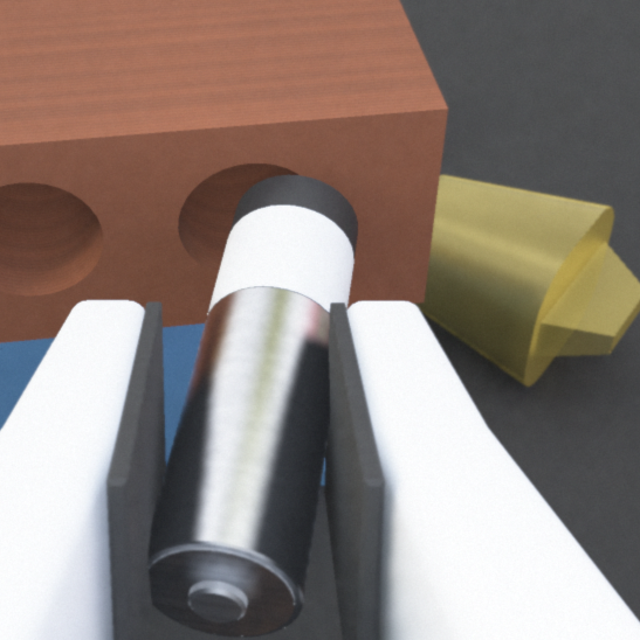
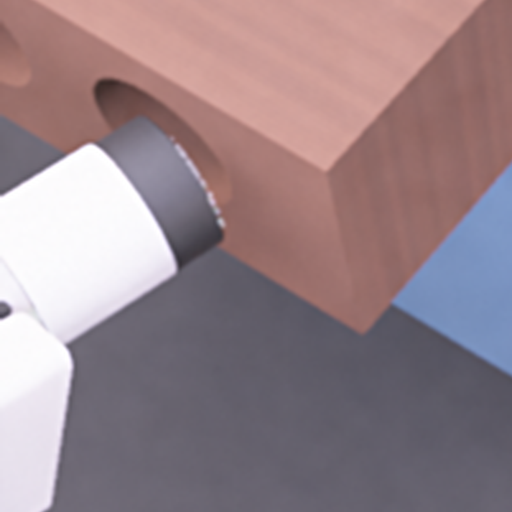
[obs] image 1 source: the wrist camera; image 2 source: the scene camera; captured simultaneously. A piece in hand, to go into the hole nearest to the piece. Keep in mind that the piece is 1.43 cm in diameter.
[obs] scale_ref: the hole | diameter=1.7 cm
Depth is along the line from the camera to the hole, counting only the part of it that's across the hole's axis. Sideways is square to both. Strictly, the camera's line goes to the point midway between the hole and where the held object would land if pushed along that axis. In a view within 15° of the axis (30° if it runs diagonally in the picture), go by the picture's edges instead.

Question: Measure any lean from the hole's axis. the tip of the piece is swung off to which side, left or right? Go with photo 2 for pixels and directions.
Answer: right
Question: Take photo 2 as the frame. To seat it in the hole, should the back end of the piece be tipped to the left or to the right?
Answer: right
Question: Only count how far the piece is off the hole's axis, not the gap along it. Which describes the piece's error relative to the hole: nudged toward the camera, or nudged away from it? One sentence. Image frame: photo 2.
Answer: It's nudged toward the camera.
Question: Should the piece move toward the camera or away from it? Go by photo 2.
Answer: away
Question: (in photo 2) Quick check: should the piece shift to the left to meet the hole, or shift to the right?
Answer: It should shift to the left.
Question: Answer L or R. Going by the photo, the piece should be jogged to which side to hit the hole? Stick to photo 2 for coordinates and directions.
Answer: L
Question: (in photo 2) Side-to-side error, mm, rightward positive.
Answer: 4 mm
